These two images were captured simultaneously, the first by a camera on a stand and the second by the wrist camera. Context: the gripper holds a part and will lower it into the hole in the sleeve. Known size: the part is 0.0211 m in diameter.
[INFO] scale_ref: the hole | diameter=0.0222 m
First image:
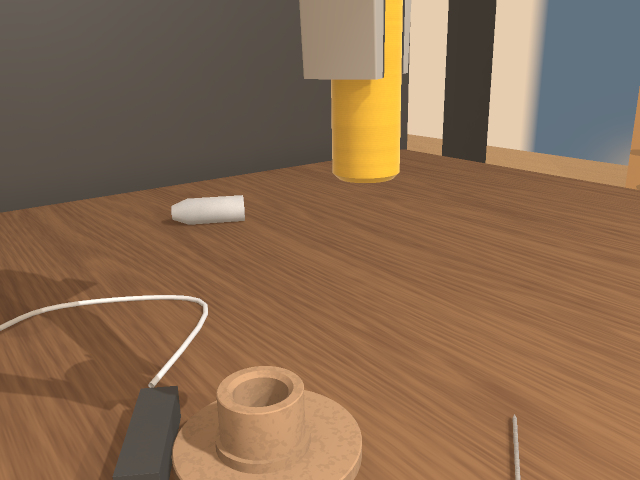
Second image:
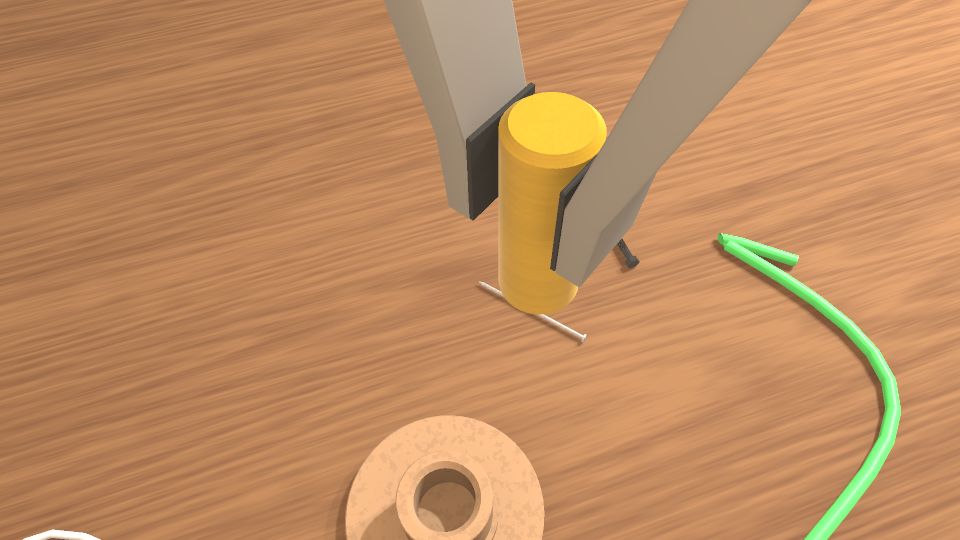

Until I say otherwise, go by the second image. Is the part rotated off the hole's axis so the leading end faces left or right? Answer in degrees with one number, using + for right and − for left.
0

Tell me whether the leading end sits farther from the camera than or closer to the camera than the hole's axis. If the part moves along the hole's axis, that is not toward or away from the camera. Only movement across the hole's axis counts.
Farther

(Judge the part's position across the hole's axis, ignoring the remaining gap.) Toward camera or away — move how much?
31.3 mm toward the camera.

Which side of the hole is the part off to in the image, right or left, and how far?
Right, 31.0 mm
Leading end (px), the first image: (365, 177)
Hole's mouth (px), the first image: (260, 387)
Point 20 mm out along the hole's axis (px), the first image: (257, 342)
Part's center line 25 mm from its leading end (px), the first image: (366, 96)
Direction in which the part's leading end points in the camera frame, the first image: [0.02, 0.95, 0.31]
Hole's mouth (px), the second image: (444, 497)
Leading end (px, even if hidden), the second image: (538, 284)
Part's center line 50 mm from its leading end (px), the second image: (550, 148)
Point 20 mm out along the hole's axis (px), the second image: (440, 481)
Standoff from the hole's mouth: 87.6 mm
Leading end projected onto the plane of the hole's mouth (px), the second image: (525, 410)
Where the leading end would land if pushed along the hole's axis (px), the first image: (364, 414)

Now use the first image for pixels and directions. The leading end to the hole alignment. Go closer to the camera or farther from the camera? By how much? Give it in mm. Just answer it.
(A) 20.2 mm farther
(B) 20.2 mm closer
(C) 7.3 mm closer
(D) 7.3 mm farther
A

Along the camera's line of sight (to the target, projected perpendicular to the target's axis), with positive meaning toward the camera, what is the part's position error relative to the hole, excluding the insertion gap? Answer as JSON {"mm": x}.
{"mm": 20.2}
